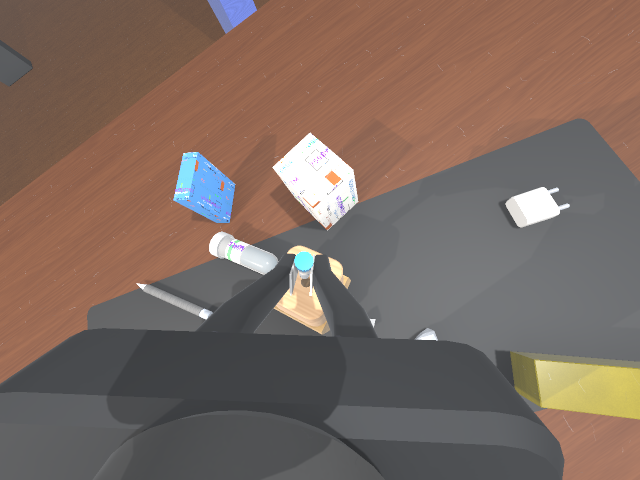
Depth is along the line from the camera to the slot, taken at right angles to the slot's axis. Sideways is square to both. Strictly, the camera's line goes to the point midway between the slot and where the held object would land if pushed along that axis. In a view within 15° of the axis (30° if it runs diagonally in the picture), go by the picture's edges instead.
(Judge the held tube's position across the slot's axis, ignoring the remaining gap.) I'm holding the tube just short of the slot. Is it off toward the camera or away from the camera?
It's off away from the camera.

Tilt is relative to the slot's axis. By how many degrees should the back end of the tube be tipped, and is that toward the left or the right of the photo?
2°, toward the left.

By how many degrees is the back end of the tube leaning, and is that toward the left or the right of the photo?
2°, toward the right.

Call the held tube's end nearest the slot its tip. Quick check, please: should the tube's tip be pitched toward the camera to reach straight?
Yes

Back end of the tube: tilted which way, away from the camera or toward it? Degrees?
Toward the camera, 17°
